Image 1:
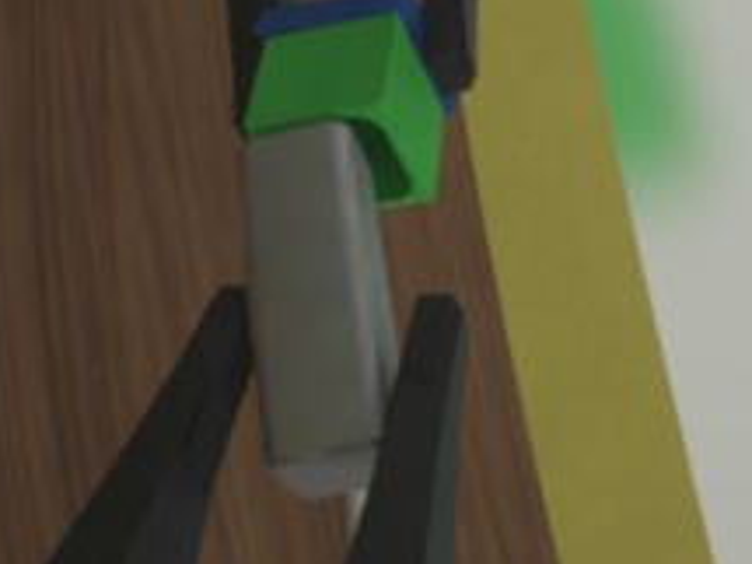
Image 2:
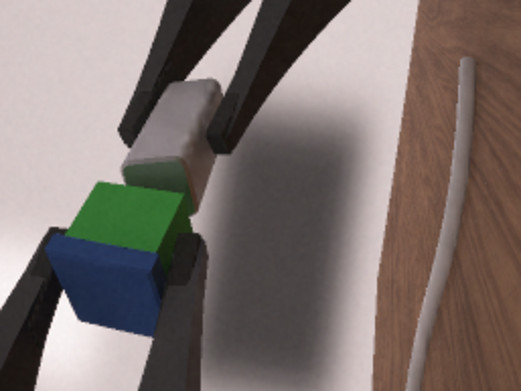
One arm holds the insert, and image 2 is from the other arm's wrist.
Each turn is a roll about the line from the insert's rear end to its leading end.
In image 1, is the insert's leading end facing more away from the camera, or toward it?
Away

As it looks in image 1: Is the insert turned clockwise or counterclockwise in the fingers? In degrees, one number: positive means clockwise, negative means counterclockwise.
1

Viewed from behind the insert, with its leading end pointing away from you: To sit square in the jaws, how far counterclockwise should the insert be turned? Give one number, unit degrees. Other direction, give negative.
1
